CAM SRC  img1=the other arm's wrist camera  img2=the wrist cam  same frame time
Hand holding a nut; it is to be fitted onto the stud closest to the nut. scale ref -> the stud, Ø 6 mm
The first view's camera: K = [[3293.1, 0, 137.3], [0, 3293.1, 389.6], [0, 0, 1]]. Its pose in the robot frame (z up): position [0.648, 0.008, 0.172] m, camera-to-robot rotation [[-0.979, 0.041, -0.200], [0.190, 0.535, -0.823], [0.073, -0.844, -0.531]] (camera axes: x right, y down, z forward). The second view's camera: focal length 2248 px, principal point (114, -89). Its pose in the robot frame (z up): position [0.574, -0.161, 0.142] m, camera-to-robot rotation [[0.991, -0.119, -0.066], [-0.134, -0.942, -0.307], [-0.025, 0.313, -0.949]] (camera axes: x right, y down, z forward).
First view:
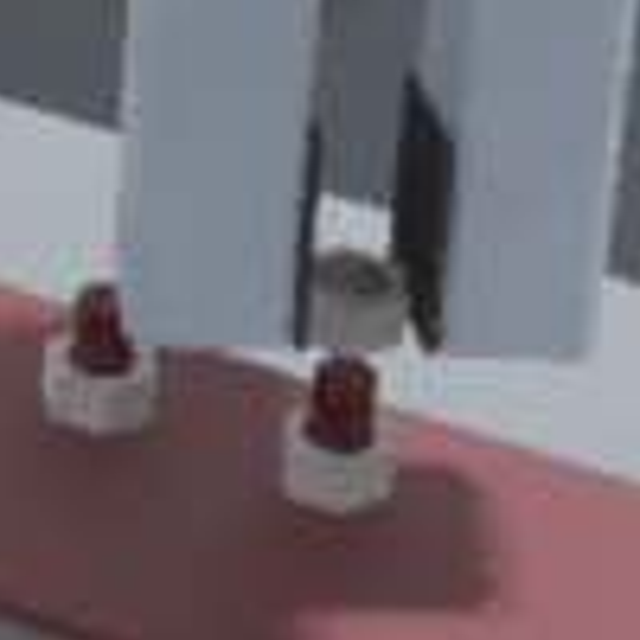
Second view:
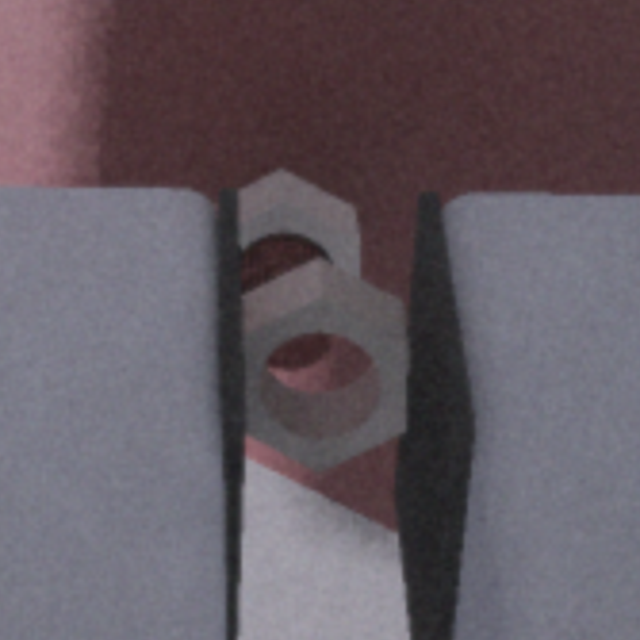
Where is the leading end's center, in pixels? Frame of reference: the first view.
(342, 328)
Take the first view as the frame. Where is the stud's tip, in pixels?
(346, 371)
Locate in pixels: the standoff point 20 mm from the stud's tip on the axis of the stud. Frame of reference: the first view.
(371, 172)
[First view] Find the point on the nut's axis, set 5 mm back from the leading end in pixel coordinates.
(350, 278)
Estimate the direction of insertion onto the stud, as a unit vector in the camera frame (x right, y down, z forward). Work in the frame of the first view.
[-0.07, 0.84, 0.53]
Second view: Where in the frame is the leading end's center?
(317, 340)
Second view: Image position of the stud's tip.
(288, 330)
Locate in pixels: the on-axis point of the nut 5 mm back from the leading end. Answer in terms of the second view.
(319, 385)
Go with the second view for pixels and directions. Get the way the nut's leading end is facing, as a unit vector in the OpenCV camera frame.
[0.06, -0.32, 0.95]
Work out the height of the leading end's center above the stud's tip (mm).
6.1 mm
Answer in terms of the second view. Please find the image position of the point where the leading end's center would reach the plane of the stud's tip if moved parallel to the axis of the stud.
(311, 291)
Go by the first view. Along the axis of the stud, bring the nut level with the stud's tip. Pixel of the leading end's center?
(334, 387)
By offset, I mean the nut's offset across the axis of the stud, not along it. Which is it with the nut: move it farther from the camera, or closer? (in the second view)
Move it farther from the camera, 2.5 mm.
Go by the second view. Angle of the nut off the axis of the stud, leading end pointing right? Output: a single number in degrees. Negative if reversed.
2
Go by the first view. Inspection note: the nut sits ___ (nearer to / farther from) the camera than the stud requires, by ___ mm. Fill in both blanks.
Nearer to, 2.9 mm
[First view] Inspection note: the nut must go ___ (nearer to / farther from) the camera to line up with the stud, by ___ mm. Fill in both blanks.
Farther from, 2.9 mm
